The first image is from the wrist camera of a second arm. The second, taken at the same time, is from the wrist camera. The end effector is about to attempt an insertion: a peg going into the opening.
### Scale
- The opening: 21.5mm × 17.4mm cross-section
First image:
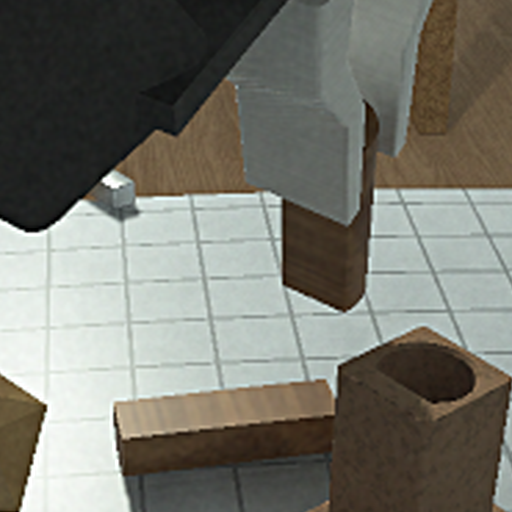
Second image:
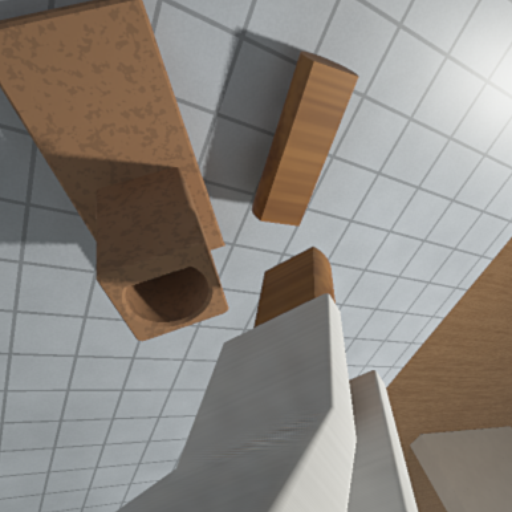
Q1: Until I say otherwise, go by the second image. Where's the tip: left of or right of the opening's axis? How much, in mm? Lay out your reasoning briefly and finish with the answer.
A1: Tip at [298, 274], opening at [169, 296]
Gap along the axis ≈ 4.5 mm
Pushed straight in, it lands at [292, 264]
Its miss has a component of 127.2 px right
Scale that way ≈ 3.65 px/mm
Offset = 127.2 / 3.65 = 34.8 mm
Answer: Right, 34.8 mm
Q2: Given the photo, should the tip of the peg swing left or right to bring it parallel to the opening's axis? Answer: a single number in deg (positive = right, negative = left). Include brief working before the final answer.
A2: Tip at [298, 274]
10 mm back along its center line: [297, 291]
If it were straight, that would be at [310, 297]
The difference has a component of 11.1 px left
At about 3.79 px/mm, that's 11.1 / 3.79 = 2.9 mm
Its tail end leans asin(2.9 / 10) = 17° that way, so its tip points right
Answer: -17
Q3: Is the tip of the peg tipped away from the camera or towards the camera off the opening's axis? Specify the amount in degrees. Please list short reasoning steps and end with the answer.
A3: If it were straight, the peg would be seen about 45° from end-on
It's seen about 26° from end-on
Its tail end leans 45 - 26 = 19° towards the camera, so its tip points away from the camera
Answer: Away, 19 deg
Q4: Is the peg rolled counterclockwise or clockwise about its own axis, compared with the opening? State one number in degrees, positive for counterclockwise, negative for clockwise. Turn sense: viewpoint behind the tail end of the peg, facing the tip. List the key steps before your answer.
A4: Across its tip, its midline runs from [269, 288] to [327, 259]
Matched to the opening, that would run from [265, 279] to [331, 268]
So it's rolled about 19° counterclockwise
Answer: +19
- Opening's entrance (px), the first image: [425, 371]
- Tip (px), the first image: [324, 281]
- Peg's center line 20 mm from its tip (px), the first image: [326, 227]
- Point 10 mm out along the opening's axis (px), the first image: [430, 331]
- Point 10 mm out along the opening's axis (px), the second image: [173, 322]
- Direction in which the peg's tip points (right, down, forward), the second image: [0.00, -0.48, 0.88]
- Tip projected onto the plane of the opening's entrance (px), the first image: [323, 299]
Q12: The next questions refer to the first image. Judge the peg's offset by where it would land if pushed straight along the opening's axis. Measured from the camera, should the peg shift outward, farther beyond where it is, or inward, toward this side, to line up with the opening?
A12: Inward
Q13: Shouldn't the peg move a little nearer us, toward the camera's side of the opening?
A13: Yes
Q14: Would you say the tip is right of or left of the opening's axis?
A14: Left
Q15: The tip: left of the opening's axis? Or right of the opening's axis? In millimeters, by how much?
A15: Left, 23.2 mm
